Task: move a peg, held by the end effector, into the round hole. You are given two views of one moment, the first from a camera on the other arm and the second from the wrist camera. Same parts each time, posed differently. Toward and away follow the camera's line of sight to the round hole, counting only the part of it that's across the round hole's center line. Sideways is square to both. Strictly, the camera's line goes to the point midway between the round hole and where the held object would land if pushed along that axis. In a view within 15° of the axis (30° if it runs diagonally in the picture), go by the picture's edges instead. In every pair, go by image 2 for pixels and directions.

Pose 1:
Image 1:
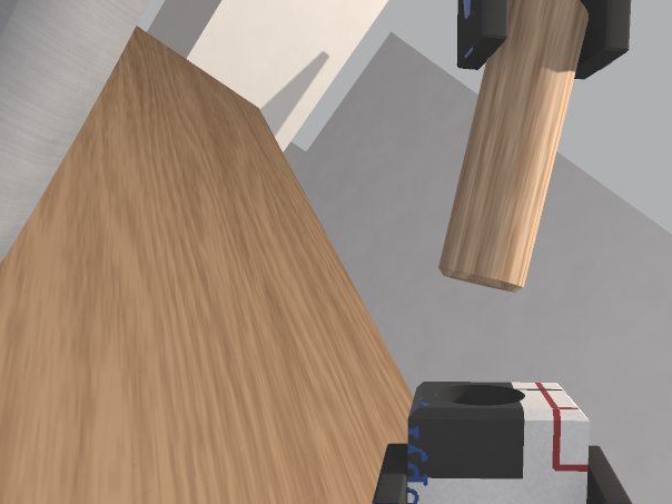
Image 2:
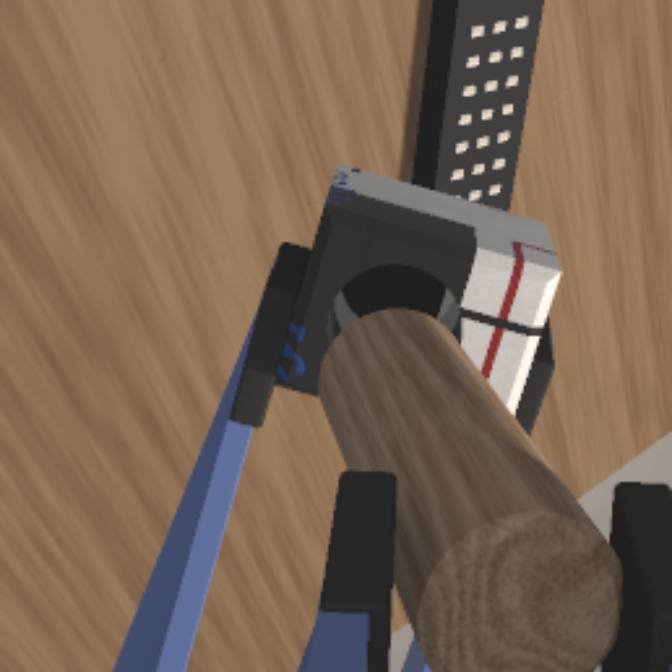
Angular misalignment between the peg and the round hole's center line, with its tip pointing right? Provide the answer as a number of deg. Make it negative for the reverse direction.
-13.0

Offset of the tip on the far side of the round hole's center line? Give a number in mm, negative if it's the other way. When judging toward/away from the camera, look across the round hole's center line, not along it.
-2
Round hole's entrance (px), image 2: (395, 329)
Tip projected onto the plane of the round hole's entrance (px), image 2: (395, 317)
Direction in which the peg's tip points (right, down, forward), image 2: [-0.23, -0.23, 0.94]

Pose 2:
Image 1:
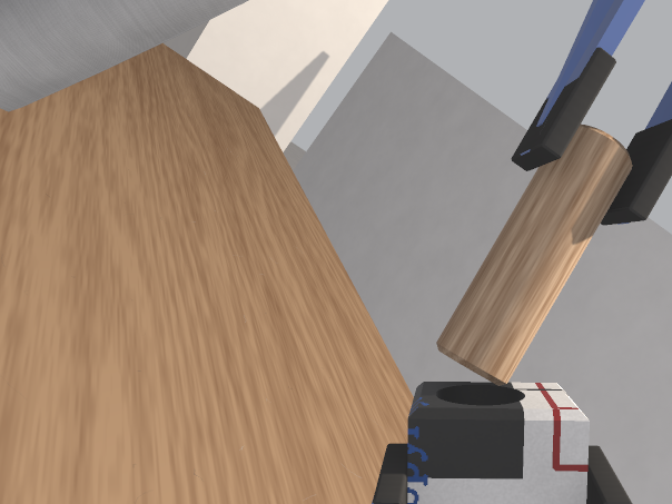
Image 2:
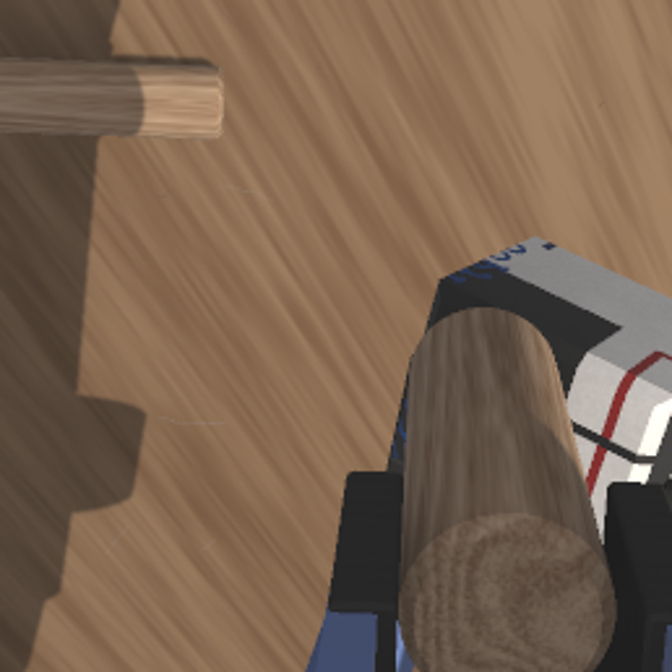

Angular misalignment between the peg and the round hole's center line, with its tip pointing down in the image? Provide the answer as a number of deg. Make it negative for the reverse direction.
-19.4

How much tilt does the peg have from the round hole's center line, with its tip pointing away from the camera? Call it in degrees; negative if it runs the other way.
24.3

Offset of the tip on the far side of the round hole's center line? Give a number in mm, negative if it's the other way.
-6
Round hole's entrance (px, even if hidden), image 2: (496, 426)
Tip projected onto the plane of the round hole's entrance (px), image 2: (498, 365)
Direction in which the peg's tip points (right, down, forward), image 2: [-0.01, -0.24, 0.97]
